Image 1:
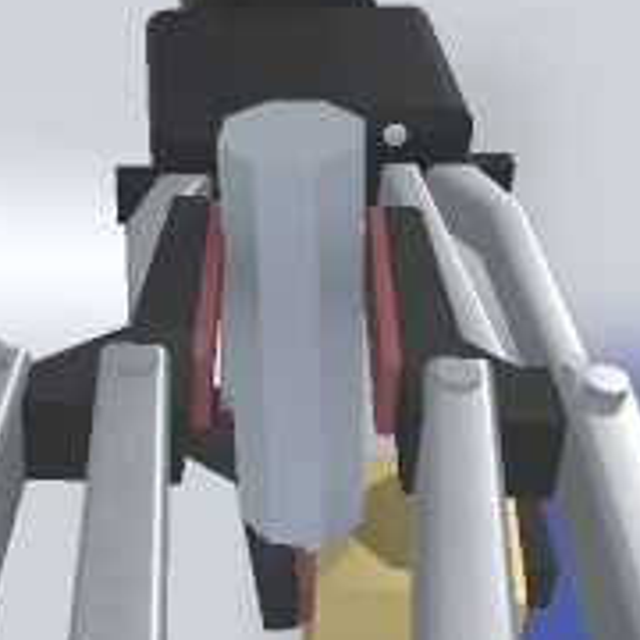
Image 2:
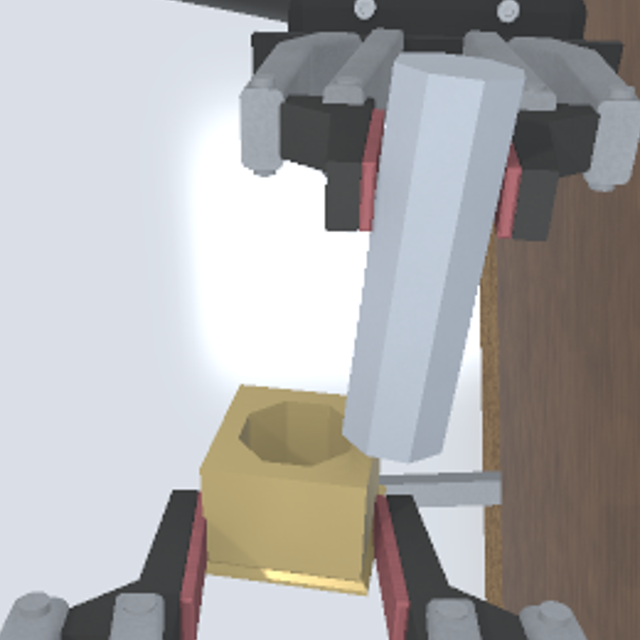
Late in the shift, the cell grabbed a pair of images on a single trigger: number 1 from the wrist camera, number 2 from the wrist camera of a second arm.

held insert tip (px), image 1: [303, 501]
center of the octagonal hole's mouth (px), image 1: [419, 521]
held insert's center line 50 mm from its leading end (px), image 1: [293, 199]
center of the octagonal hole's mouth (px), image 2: [297, 431]
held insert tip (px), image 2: [393, 433]
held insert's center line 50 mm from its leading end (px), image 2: [447, 137]
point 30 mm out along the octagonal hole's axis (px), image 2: [298, 275]
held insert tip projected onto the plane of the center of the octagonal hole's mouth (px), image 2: [393, 441]
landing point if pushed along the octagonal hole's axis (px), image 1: [302, 511]

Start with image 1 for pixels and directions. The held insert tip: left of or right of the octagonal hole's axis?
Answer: left

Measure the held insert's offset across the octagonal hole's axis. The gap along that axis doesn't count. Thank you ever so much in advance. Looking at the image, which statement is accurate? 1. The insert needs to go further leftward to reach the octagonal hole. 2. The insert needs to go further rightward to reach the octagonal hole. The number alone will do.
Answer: 2

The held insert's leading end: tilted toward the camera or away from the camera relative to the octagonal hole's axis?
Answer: away

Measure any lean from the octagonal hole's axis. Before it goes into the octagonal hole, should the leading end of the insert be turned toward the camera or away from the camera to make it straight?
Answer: toward

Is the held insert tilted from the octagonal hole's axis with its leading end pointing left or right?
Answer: right

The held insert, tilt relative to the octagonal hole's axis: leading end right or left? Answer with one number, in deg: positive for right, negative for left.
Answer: 4

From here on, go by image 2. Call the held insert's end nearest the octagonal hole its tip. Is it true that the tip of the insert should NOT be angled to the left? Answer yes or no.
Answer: yes

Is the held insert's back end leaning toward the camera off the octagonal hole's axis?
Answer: no

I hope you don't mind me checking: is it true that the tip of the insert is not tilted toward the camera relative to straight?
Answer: No
